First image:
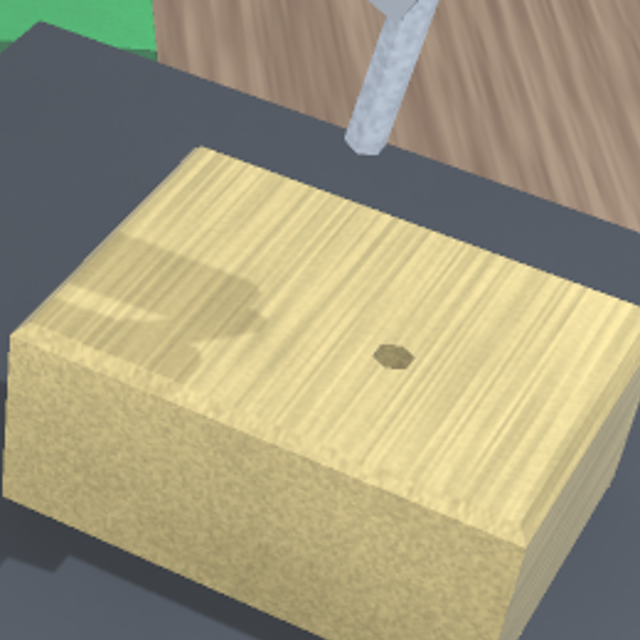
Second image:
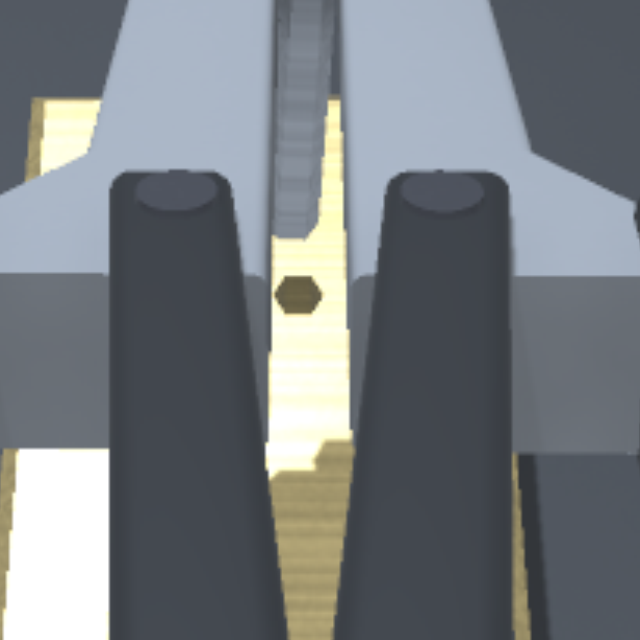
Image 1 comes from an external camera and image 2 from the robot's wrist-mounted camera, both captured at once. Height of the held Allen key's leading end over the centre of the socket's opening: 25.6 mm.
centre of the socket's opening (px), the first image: x=393, y=356
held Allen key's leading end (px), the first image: x=364, y=143
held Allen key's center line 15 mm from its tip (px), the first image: x=404, y=32
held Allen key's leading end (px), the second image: x=291, y=224
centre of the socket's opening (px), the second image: x=298, y=294
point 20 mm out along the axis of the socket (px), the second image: x=296, y=177
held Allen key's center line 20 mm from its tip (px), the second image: x=302, y=55
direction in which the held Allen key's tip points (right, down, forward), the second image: [-0.02, 0.76, 0.65]
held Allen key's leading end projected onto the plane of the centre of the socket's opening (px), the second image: x=293, y=374
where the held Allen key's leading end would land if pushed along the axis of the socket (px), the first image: x=329, y=328
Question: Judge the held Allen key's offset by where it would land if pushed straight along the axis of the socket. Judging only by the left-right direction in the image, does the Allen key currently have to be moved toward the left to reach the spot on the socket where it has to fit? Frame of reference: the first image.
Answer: No
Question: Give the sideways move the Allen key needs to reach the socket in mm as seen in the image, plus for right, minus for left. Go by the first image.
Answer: +8 mm
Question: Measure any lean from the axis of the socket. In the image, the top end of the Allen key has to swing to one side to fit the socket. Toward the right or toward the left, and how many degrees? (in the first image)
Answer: Toward the left, 7°
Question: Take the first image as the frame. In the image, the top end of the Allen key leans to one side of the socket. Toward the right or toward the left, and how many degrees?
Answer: Toward the right, 7°
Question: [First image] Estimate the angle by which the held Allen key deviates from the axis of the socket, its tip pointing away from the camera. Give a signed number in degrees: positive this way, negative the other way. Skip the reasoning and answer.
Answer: 5
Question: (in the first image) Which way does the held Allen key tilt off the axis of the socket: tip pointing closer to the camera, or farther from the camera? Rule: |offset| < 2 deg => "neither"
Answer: farther
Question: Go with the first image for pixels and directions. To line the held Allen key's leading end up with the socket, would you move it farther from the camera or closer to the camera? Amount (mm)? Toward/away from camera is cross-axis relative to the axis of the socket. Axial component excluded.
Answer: closer, 3 mm
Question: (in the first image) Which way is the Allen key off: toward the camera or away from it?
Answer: Away from the camera, 3 mm.
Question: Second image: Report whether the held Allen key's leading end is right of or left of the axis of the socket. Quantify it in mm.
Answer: left, 1 mm
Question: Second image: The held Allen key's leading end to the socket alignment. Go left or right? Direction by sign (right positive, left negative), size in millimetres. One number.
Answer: 1
